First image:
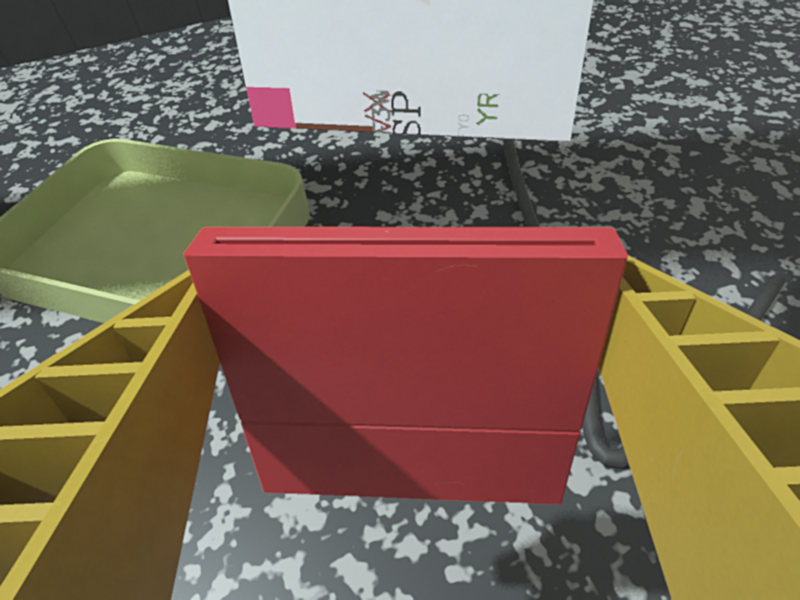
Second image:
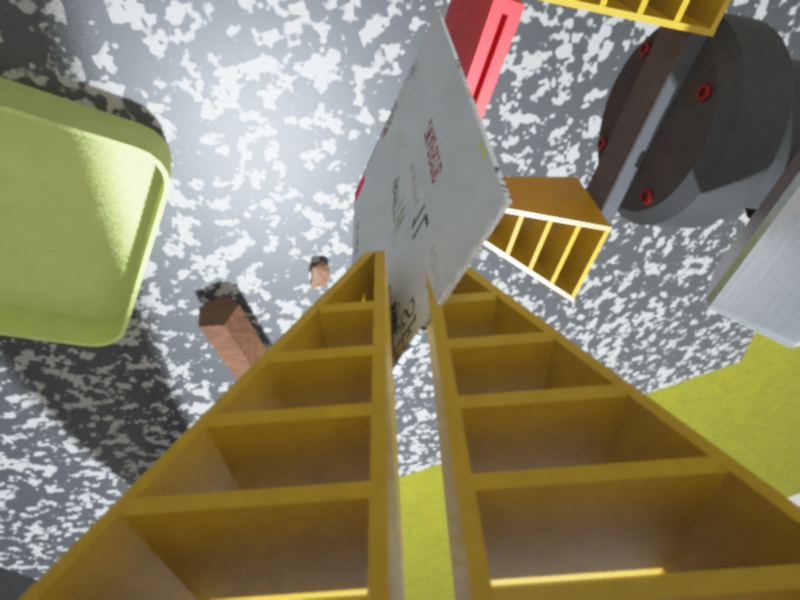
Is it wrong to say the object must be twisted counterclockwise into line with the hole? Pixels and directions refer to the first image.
No
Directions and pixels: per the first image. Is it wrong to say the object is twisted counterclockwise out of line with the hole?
Yes
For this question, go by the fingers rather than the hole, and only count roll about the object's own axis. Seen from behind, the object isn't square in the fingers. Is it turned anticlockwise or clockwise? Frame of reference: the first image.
clockwise
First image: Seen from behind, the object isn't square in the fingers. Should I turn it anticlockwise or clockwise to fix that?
anticlockwise
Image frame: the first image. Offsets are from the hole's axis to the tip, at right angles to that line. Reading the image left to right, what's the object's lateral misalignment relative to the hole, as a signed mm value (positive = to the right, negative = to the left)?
+1 mm
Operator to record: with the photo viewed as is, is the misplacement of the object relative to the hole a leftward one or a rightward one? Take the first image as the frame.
Rightward
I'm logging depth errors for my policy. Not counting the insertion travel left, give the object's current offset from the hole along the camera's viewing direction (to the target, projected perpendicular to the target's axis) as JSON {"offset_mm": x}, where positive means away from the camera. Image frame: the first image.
{"offset_mm": 23}
